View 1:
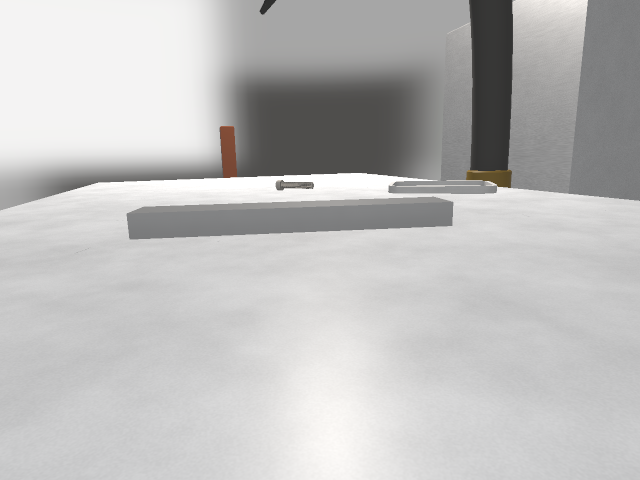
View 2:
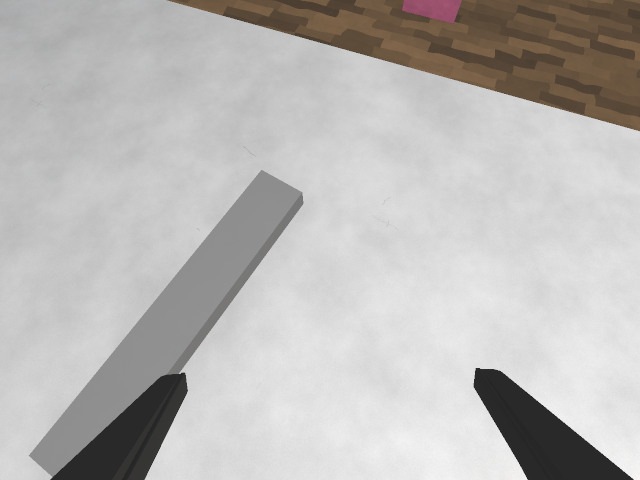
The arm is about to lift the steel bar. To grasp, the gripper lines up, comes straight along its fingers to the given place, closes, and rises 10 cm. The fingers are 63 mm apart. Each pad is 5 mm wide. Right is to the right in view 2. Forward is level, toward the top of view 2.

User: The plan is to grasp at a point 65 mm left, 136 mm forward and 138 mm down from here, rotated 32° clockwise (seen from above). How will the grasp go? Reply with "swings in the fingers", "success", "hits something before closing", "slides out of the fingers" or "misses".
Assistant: misses
